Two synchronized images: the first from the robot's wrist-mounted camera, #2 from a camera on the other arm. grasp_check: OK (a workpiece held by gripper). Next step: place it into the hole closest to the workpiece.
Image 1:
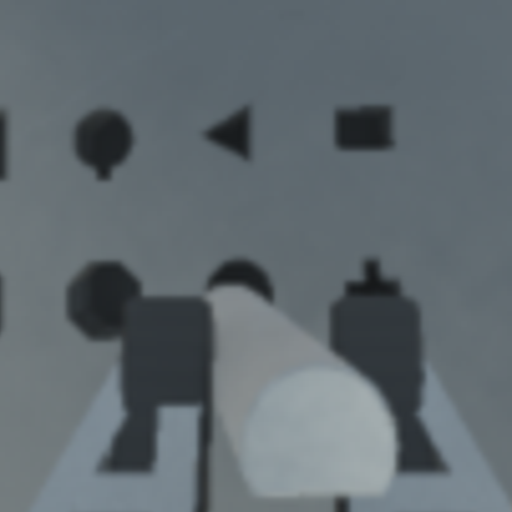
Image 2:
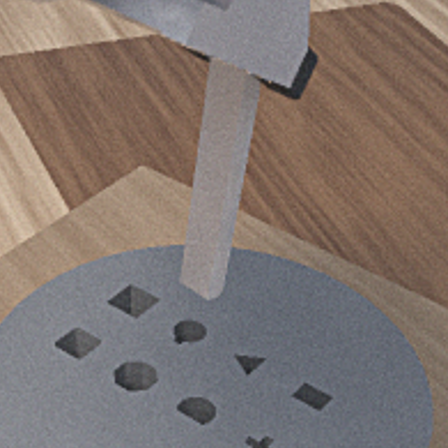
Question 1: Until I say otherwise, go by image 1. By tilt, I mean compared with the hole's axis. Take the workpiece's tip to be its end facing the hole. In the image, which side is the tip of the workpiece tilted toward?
Left

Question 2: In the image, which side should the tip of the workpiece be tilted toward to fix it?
Right

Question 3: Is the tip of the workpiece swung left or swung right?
It's swung left.

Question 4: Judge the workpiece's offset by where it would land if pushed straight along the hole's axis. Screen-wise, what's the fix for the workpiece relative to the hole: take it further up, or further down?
Take it further up on the screen.
